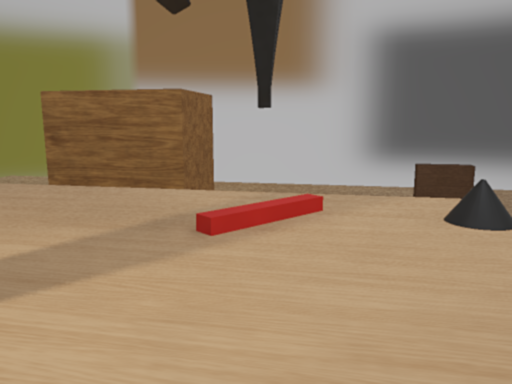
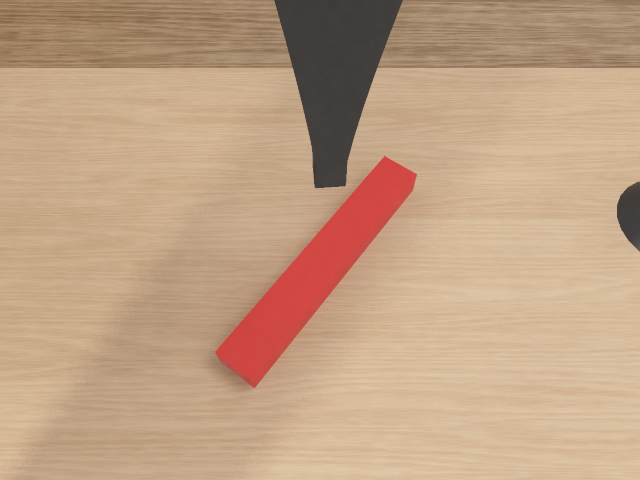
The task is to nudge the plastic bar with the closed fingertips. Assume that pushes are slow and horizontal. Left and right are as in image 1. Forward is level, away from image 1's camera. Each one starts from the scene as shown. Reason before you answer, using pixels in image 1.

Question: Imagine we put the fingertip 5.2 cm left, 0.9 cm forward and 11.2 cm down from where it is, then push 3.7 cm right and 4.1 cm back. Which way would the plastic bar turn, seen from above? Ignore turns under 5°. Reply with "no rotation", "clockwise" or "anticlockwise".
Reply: Center of mass: [266, 212]
Path: [215, 214] to [249, 223]
Looking along the push, its line passes 4.7 cm right of the center of mass.
Pushing on the right turns it counterclockwise.
Answer: anticlockwise

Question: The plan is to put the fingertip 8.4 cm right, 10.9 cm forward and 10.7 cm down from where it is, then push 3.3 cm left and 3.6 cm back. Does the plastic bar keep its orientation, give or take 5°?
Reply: Center of mass: [266, 212]
Path: [326, 193] to [304, 198]
The line of the push goes through the center of mass.
That leaves almost no lever to turn it.
Answer: Yes

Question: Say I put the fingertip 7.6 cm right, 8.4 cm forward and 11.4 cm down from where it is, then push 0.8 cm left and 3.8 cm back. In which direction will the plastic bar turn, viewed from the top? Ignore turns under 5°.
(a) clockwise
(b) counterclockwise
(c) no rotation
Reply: Center of mass: [266, 212]
Path: [323, 202] to [321, 208]
Looking along the push, its line passes 5.9 cm left of the center of mass.
Pushing on the left turns it clockwise.
Answer: a

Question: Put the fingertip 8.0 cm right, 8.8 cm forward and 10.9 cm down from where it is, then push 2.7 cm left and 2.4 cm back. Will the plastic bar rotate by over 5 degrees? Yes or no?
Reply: Center of mass: [266, 212]
Path: [325, 197] to [307, 201]
The line of the push goes through the center of mass.
That leaves almost no lever to turn it.
Answer: No
